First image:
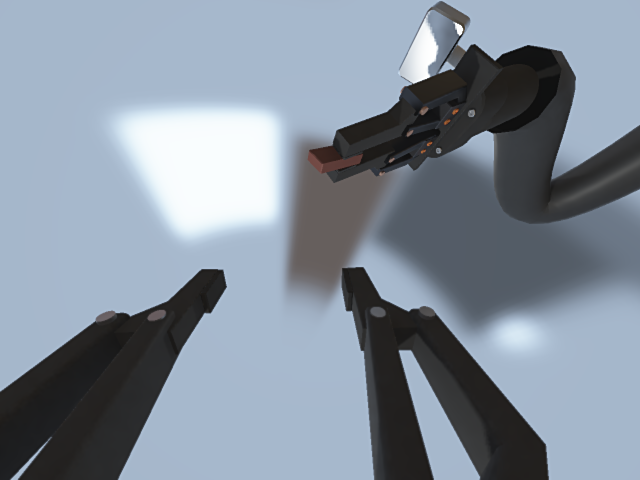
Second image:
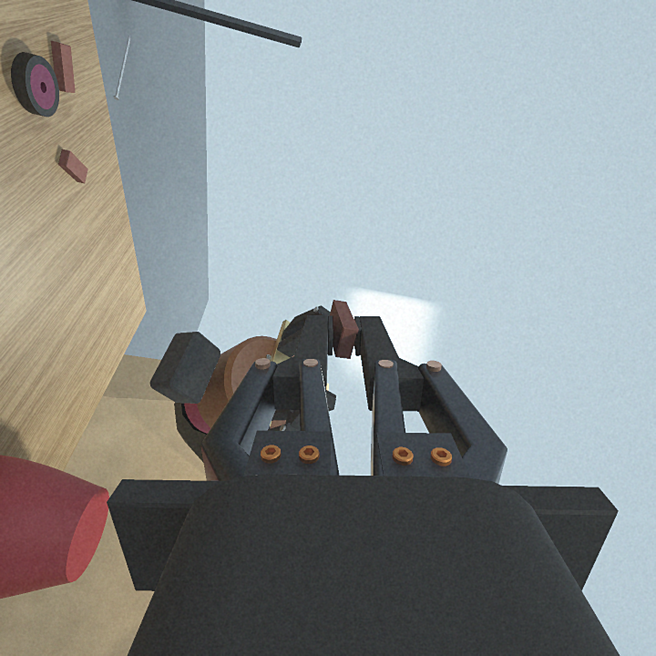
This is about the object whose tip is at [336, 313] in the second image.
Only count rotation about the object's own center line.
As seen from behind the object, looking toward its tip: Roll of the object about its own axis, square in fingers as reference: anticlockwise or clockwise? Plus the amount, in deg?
Clockwise, 12°
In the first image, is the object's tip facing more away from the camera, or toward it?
Toward
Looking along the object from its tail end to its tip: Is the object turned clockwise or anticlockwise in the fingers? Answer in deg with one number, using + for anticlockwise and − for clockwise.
-12
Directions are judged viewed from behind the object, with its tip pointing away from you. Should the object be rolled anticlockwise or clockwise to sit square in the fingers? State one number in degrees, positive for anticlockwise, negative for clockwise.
12
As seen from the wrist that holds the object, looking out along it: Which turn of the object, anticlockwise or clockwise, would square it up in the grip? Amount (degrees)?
Anticlockwise, 12°
